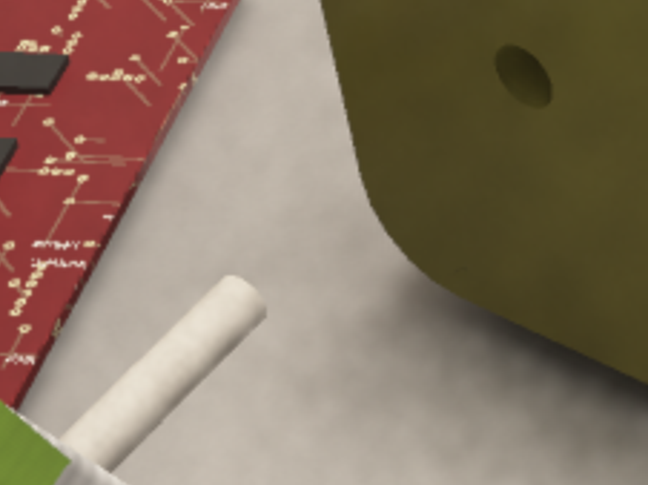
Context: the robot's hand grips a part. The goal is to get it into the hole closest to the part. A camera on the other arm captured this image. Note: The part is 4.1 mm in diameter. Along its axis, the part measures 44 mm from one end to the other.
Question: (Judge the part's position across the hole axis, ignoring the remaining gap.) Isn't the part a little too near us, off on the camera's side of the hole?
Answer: No
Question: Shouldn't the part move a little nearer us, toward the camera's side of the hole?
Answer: Yes
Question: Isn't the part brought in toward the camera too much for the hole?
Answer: No
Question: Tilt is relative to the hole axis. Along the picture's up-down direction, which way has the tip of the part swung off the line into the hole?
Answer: Upward
